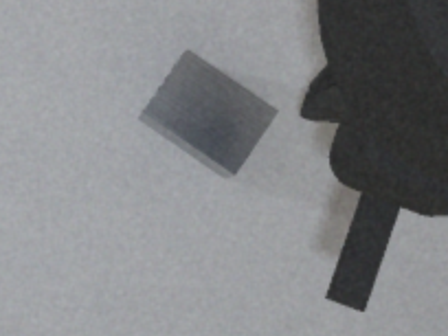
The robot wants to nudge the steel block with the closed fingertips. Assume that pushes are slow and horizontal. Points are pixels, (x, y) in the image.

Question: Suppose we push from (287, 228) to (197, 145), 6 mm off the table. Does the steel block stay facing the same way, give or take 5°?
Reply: No.
